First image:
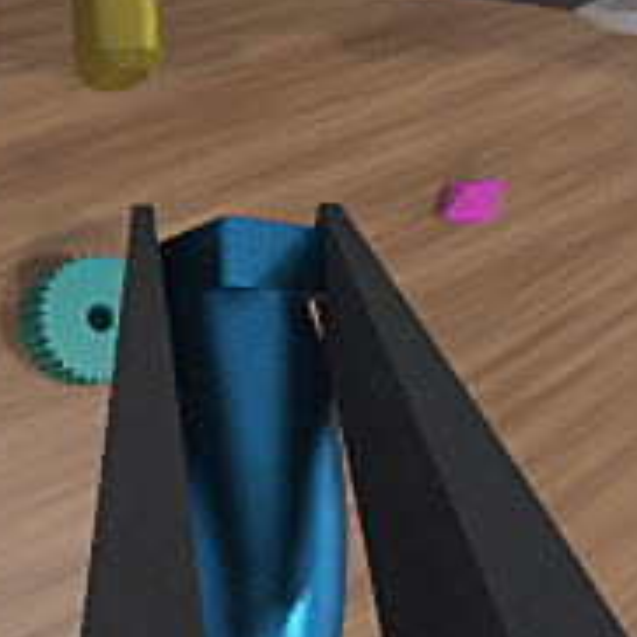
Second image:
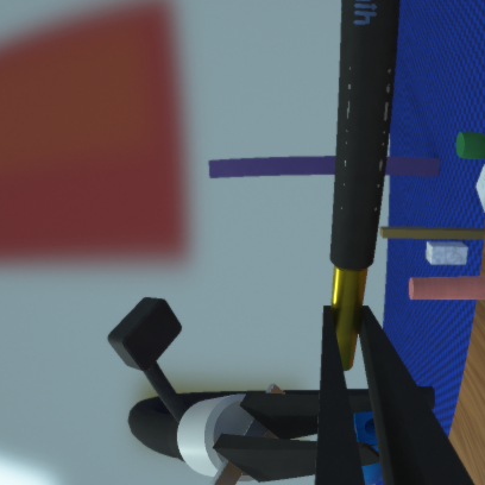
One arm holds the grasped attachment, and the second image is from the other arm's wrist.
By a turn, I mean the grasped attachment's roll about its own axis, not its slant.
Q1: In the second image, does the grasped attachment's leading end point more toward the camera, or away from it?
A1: toward
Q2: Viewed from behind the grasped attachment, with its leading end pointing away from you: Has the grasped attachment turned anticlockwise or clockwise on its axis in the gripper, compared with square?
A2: clockwise
